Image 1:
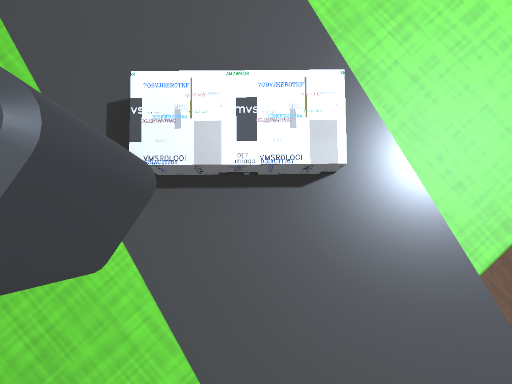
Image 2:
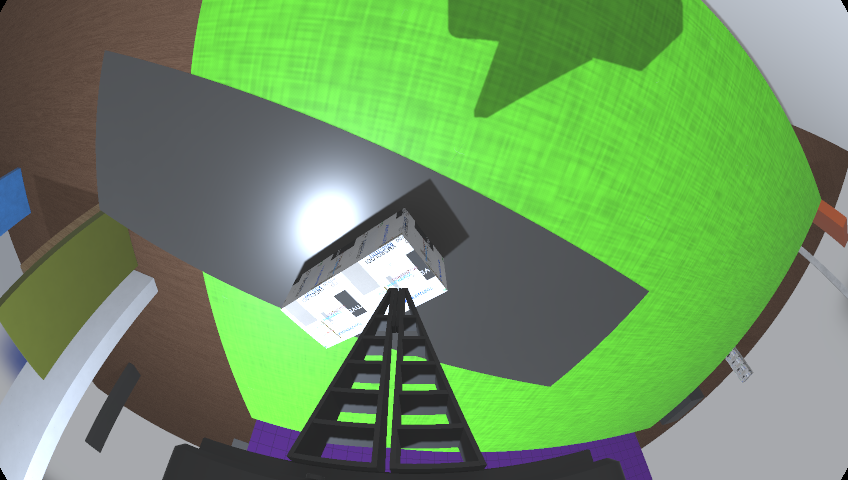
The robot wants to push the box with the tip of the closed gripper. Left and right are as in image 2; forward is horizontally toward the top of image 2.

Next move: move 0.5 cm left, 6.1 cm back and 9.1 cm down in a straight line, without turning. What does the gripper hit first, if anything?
The box
